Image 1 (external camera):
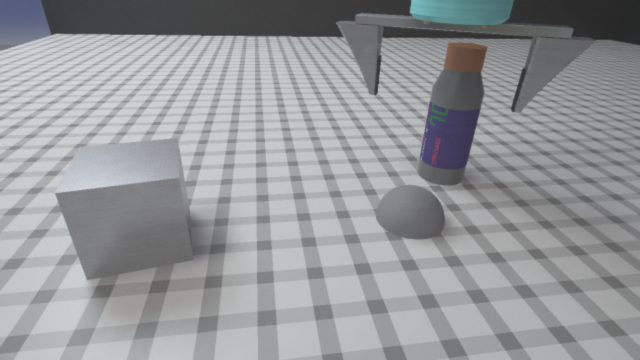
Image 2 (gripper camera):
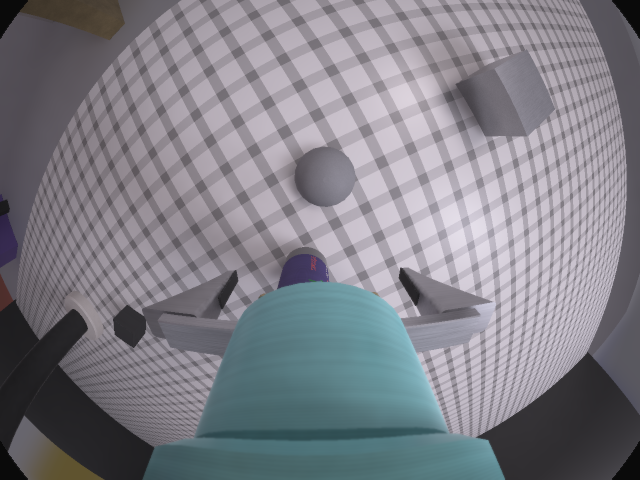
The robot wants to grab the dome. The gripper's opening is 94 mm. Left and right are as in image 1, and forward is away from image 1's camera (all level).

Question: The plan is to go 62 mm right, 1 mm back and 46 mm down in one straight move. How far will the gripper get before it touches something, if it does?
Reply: About 25 mm
